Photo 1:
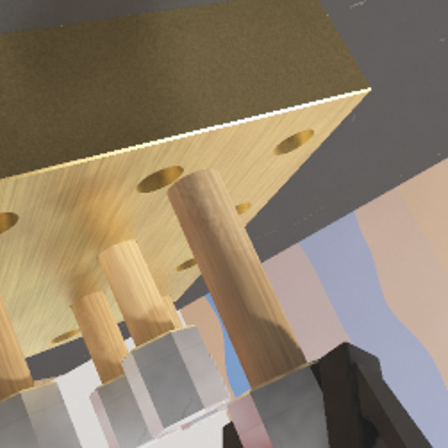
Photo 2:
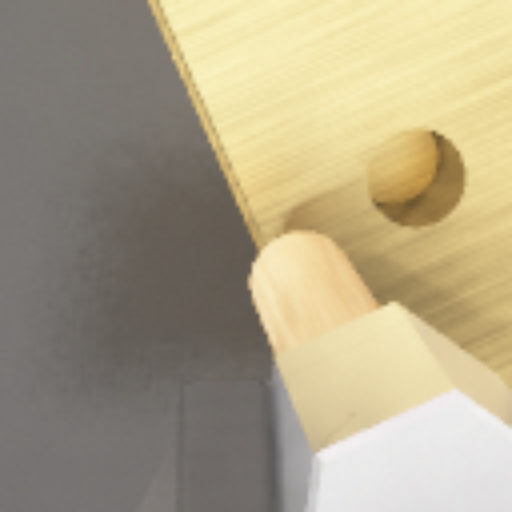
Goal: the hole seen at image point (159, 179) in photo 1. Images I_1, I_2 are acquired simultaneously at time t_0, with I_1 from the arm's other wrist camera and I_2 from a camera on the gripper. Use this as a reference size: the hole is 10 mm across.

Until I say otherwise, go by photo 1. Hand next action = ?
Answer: Shift the grasped peg 5.1 mm left and 14.3 mm to the far side. Then push it straight in.
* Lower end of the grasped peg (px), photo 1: [192, 183]
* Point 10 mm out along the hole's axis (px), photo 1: [181, 224]
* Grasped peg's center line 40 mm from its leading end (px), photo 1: [294, 408]
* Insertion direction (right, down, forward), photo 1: [-0.43, -0.85, 0.29]
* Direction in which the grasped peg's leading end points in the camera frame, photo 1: [-0.40, -0.86, 0.33]
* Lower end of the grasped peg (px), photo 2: [301, 281]
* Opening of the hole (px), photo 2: [416, 178]
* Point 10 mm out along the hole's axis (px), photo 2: [441, 198]
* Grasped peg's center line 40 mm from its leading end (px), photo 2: [391, 453]
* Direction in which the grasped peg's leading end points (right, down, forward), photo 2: [-0.11, -0.09, 0.99]
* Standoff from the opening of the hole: 8.3 mm
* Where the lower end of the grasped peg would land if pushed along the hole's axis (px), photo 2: [288, 260]
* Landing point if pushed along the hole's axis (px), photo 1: [172, 143]
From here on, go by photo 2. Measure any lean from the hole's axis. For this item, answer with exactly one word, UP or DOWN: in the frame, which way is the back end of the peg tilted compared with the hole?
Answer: DOWN
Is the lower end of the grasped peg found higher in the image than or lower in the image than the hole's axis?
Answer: Lower
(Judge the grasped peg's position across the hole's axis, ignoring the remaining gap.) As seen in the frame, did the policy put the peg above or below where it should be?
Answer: Below
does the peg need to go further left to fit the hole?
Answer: no
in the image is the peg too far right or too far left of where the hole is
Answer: too far left
